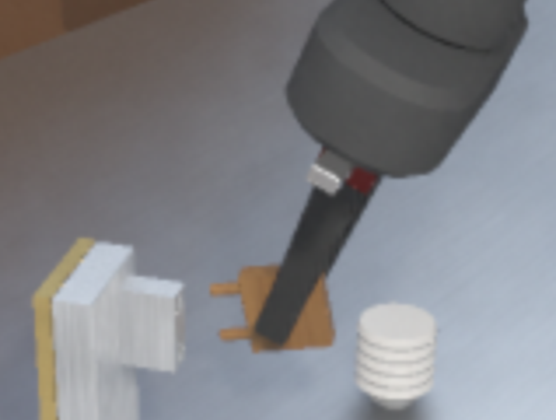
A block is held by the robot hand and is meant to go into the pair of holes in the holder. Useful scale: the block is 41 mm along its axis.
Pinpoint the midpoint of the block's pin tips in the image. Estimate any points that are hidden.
(215, 312)
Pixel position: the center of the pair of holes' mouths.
(179, 328)
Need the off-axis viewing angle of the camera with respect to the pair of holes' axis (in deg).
75
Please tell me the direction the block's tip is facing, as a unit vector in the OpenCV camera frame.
[-1.00, 0.07, 0.06]
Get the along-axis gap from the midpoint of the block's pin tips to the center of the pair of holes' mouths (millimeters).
2.4
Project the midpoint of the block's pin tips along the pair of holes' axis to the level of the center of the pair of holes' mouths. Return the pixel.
(209, 311)
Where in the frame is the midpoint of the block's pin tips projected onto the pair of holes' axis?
(186, 329)
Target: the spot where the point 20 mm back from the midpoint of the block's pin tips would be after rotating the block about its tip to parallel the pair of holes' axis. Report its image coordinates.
(269, 321)
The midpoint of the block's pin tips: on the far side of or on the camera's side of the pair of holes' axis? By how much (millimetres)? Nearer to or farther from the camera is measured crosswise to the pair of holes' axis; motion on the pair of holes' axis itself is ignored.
Hard to tell from this view: probably between 34.0 mm to the far side and 54.0 mm to the far side. I'd look again from closer, or from another side.
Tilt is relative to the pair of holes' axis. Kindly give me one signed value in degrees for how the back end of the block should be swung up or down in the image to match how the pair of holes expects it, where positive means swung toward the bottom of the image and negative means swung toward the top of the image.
+13°
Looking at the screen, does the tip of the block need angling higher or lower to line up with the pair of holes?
Higher
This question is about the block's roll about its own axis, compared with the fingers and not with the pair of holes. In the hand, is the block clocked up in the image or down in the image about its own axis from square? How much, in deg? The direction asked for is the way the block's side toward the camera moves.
2 degrees down
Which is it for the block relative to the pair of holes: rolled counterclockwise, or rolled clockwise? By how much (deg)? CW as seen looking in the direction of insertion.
0 degrees
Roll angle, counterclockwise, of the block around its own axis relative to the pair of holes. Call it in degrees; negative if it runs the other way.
0
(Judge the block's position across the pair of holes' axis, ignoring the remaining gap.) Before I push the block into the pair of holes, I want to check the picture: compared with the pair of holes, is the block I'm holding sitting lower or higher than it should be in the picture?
higher
